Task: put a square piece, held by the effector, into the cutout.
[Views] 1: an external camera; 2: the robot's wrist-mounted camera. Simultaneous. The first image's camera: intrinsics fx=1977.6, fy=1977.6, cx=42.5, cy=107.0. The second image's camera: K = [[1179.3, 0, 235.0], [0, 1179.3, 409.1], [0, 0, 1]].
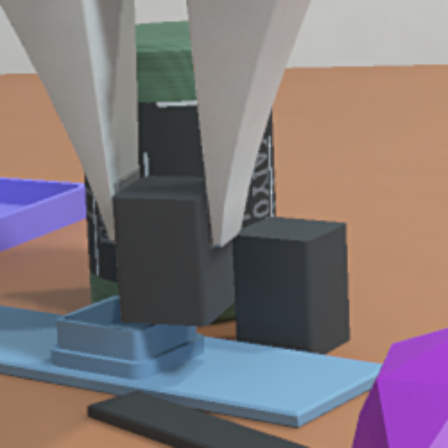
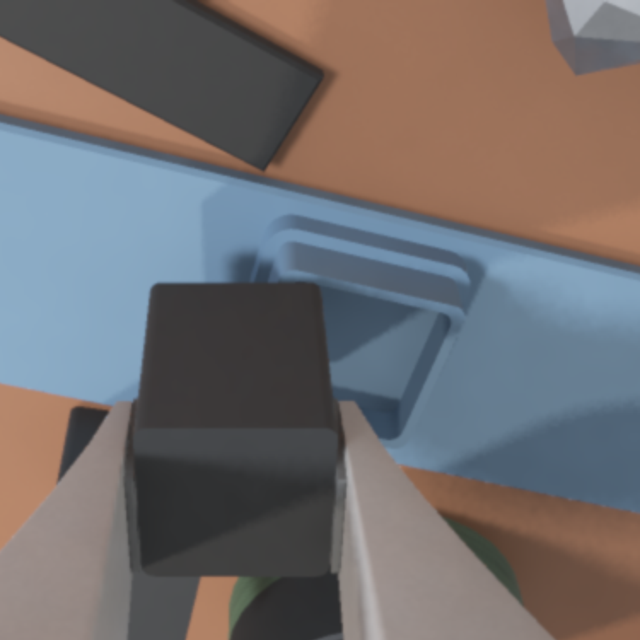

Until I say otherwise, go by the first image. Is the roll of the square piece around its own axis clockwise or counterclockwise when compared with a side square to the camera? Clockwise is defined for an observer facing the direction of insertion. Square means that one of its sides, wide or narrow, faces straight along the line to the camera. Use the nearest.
Clockwise

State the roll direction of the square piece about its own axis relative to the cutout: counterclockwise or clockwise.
Counterclockwise

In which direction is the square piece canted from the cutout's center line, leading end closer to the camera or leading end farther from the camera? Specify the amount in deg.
2° farther

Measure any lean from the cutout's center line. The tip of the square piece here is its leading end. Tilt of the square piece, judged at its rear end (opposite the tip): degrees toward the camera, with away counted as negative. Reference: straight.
2°

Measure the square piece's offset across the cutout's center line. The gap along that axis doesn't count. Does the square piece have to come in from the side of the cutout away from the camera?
No

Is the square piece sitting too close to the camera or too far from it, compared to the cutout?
Too close
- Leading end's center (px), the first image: (178, 310)
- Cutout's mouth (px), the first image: (125, 313)
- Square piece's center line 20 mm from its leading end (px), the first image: (173, 237)
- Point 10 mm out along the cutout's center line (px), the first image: (124, 277)
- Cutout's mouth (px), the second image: (347, 364)
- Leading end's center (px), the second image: (235, 354)
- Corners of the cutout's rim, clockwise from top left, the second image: (290, 278), (455, 315), (398, 442), (245, 410)
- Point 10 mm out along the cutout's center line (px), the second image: (351, 406)
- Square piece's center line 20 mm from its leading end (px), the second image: (235, 438)
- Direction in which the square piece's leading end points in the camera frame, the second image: [0.00, -0.60, 0.80]
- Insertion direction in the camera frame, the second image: [0.01, -0.63, 0.78]
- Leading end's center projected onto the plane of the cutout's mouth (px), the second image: (235, 343)
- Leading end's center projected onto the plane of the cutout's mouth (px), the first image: (179, 320)
